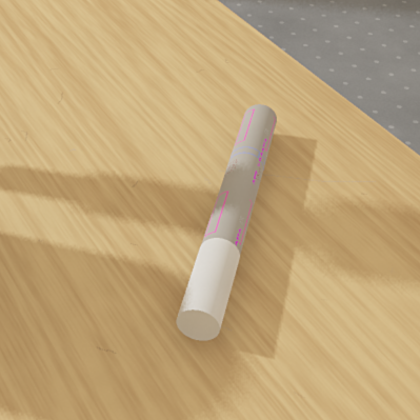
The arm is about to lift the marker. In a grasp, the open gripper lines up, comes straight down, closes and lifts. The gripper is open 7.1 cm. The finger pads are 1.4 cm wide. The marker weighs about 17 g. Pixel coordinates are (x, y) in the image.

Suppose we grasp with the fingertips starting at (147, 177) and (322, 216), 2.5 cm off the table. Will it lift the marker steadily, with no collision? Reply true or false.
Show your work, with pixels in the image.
Way in: clear.
Between the pads: nothing. They close 0.9 cm short of it.
Answer: false
